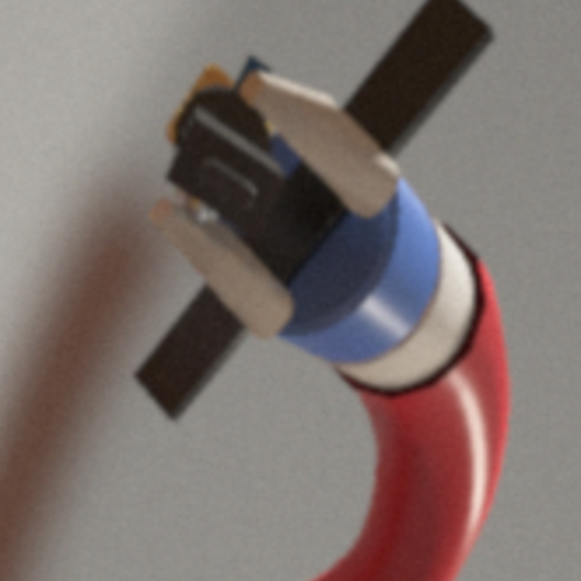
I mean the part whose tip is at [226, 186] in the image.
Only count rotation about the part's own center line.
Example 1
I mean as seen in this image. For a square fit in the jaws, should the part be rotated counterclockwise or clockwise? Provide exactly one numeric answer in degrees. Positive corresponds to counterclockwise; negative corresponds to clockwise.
-11

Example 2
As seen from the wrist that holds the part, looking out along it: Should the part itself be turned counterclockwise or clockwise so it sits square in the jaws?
Counterclockwise

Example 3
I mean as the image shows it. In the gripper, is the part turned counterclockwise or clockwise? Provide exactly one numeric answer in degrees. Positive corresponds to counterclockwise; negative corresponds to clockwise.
+11

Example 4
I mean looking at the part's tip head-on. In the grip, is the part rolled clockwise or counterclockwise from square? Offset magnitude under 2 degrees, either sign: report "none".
Counterclockwise
